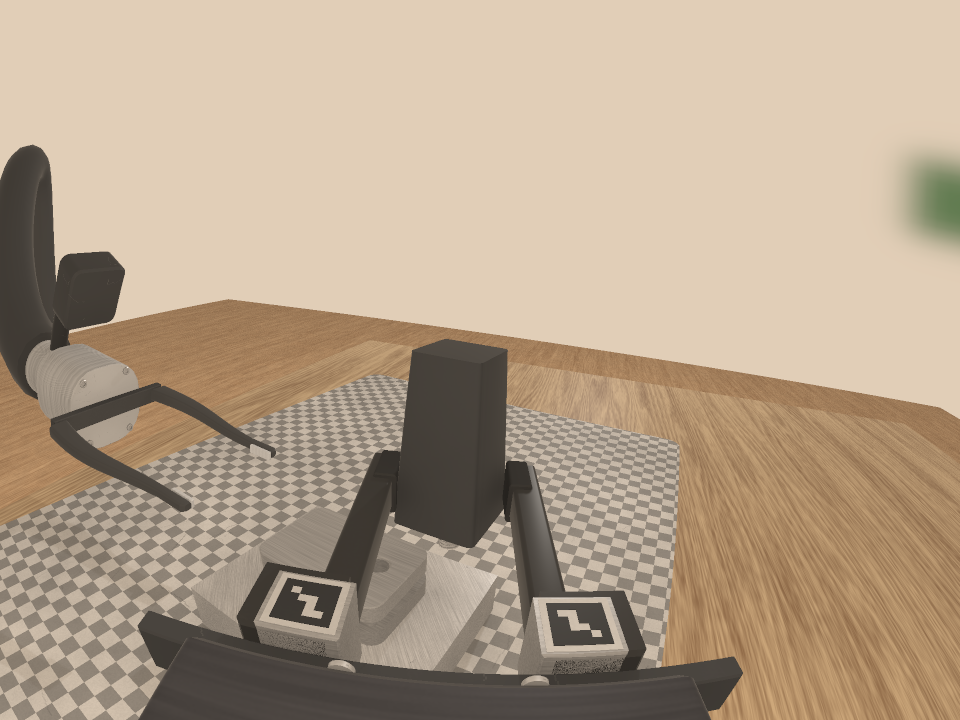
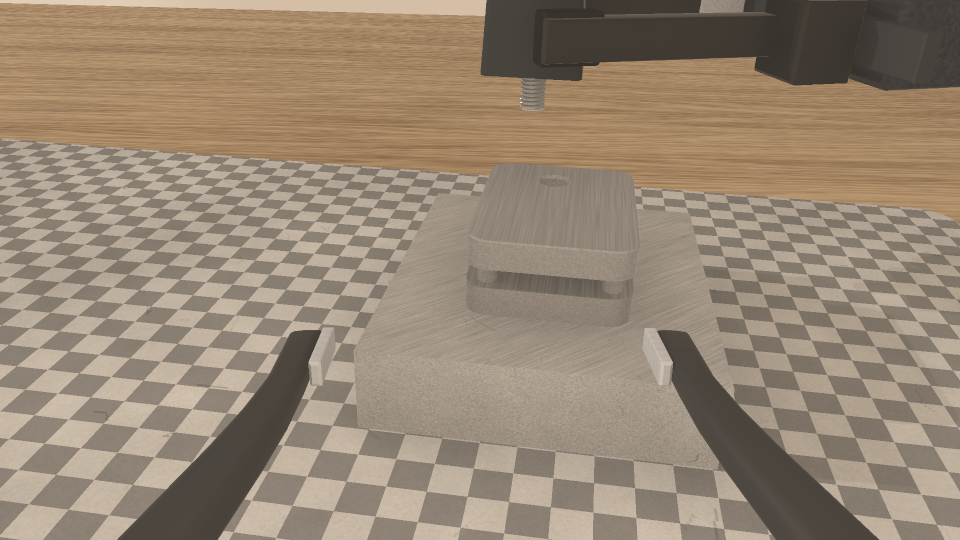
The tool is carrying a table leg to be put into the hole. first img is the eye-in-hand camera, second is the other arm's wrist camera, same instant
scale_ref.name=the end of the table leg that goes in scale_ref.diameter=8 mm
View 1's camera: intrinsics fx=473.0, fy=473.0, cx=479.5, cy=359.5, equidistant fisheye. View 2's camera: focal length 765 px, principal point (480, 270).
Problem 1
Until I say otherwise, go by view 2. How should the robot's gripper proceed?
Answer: Move the table leg 8.2 mm right and 24.9 mm to the near side. Then slide it straight in.
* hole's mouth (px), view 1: (378, 564)
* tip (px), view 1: (448, 544)
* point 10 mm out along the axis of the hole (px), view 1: (378, 544)
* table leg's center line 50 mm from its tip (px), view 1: (456, 417)
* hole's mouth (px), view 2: (554, 180)
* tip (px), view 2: (532, 108)
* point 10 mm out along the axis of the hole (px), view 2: (556, 147)
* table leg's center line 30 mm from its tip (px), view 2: (537, 8)
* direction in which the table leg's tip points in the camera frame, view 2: [-0.02, 0.88, 0.47]
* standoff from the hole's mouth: 14.5 mm
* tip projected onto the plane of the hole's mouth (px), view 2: (529, 152)
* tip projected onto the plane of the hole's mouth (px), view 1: (446, 573)
